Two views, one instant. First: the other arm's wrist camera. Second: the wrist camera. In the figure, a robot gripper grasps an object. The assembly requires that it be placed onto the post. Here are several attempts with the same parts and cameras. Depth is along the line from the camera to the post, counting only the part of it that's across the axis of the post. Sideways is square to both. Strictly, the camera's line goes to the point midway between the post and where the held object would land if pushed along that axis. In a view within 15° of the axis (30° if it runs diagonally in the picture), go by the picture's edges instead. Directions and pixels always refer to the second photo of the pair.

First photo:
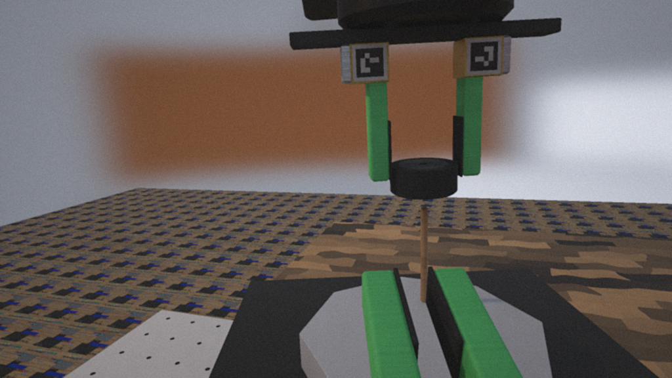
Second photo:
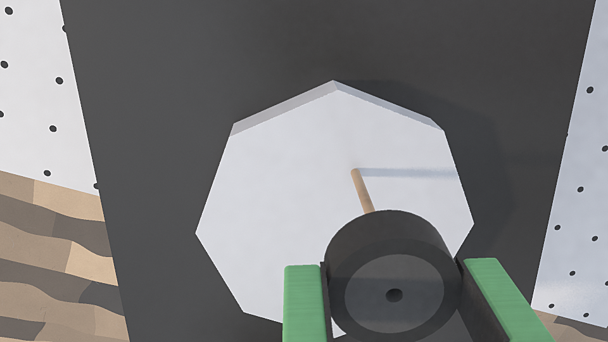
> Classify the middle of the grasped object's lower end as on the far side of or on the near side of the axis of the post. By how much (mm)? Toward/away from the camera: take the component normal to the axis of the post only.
far side, 0.4 mm
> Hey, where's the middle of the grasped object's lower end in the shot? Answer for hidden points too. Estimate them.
x=384, y=261
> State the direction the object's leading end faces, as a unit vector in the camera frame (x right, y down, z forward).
[-0.02, -0.42, 0.91]
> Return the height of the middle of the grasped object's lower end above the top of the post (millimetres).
8.4 mm

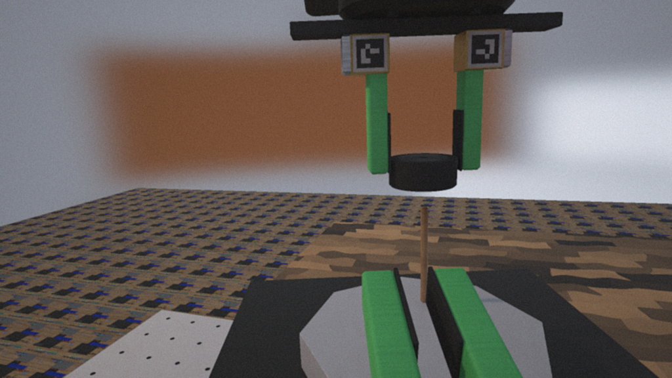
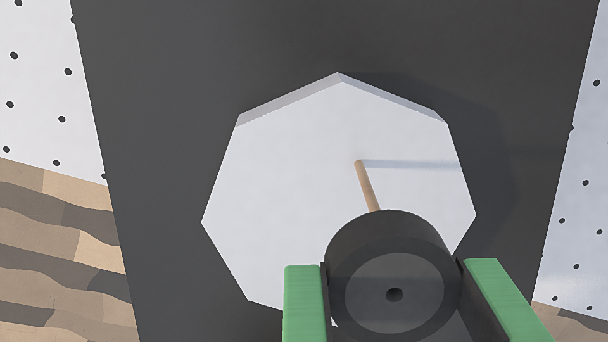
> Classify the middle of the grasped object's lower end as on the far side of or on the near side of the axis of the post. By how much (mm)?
far side, 1.5 mm
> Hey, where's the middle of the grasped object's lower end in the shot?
x=383, y=261
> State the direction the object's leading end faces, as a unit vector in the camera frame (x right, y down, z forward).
[-0.03, -0.40, 0.92]
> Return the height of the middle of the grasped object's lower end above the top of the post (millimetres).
11.6 mm

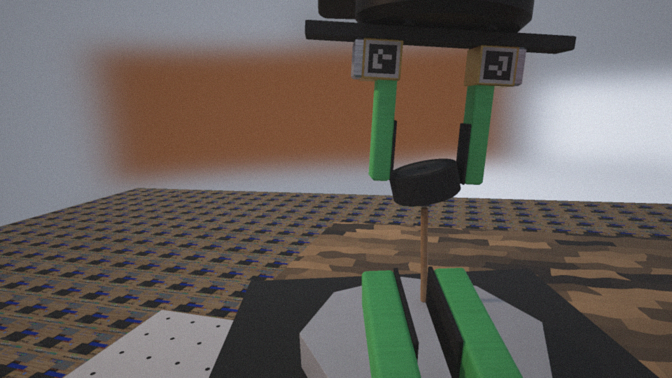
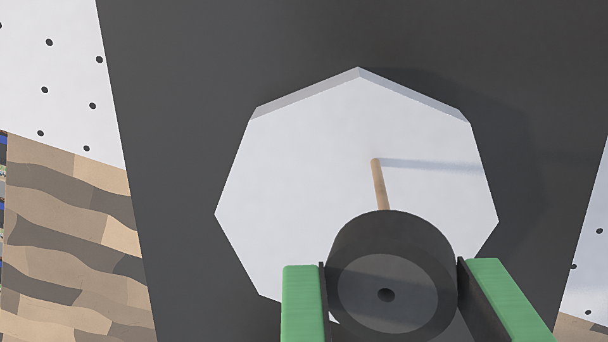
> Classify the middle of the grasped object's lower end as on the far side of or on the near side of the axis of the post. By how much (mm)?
far side, 3.8 mm
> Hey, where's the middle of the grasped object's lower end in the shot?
x=391, y=261
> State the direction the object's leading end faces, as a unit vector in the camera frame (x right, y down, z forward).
[0.27, -0.42, 0.87]
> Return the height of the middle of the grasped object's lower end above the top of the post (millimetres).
7.0 mm

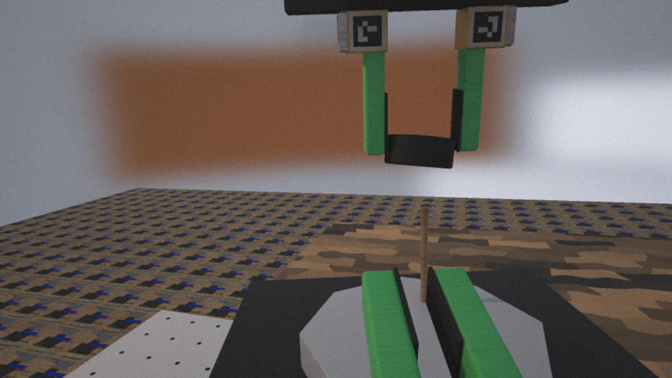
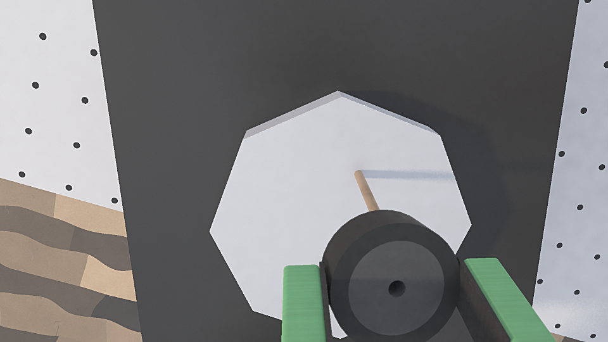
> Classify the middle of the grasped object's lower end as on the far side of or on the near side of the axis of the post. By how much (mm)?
far side, 1.2 mm
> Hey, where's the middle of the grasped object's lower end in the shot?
x=379, y=268
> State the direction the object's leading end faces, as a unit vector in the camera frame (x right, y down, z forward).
[-0.15, -0.16, 0.98]
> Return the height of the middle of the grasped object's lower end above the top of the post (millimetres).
21.2 mm

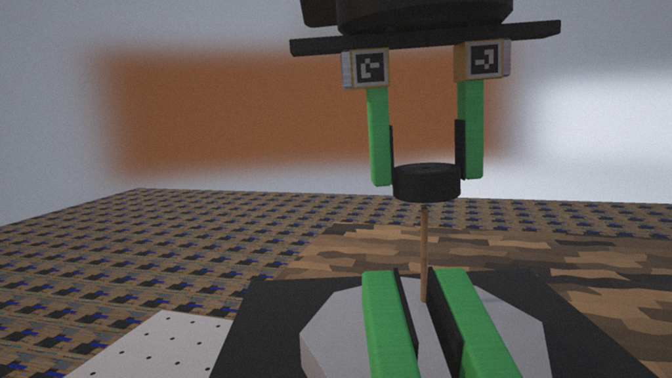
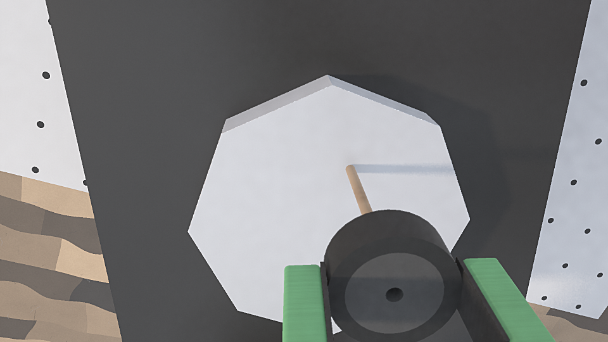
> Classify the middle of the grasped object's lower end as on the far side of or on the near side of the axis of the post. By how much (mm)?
far side, 2.3 mm
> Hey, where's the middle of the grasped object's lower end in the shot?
x=383, y=261
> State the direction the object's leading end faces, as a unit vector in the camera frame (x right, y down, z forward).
[-0.02, -0.40, 0.92]
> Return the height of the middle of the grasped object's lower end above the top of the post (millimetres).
6.5 mm

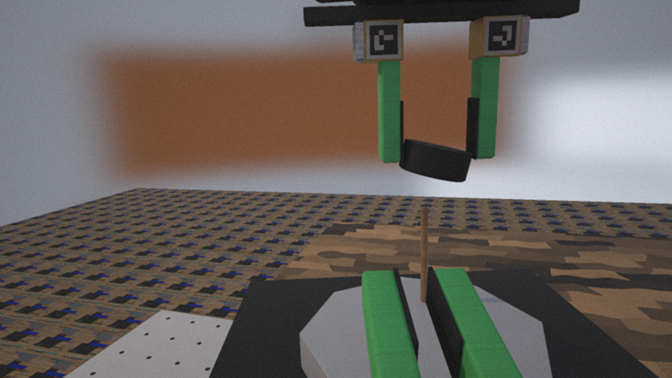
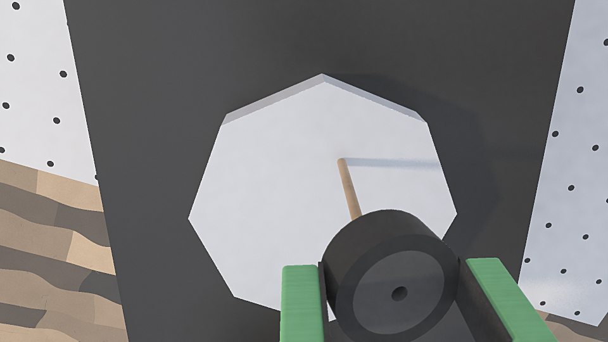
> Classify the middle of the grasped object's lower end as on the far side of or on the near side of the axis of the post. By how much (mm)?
far side, 3.2 mm
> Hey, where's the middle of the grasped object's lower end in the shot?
x=376, y=262
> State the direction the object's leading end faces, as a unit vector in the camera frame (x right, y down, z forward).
[-0.26, -0.36, 0.89]
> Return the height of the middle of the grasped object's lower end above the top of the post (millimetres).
17.1 mm
